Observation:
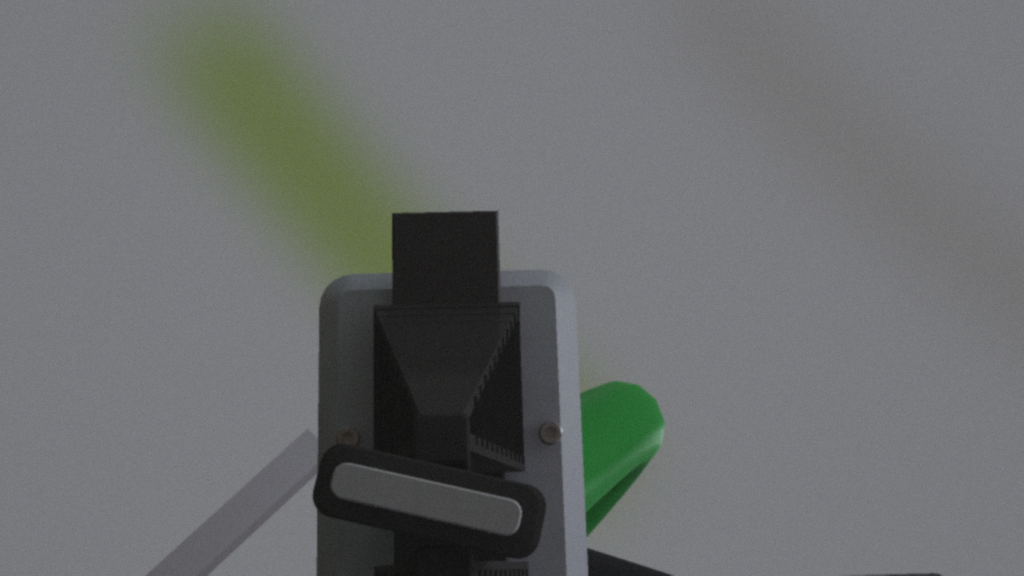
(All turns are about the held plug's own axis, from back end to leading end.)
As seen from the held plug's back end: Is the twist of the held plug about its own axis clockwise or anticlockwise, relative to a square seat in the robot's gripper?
anticlockwise
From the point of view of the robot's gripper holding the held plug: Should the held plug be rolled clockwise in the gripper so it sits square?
yes
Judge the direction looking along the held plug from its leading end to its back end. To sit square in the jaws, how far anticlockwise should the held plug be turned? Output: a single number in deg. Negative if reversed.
+14
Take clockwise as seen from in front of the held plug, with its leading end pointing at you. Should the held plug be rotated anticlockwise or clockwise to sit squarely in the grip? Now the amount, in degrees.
14 deg anticlockwise
